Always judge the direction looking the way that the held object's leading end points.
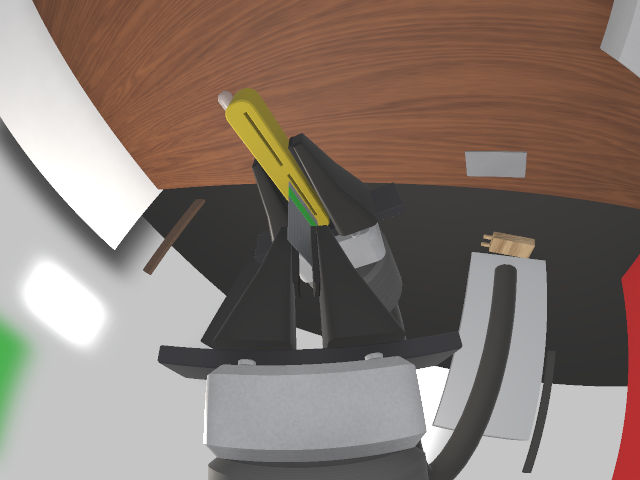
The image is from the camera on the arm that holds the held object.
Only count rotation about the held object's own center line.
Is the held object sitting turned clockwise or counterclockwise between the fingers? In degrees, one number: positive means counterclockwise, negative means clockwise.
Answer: 26
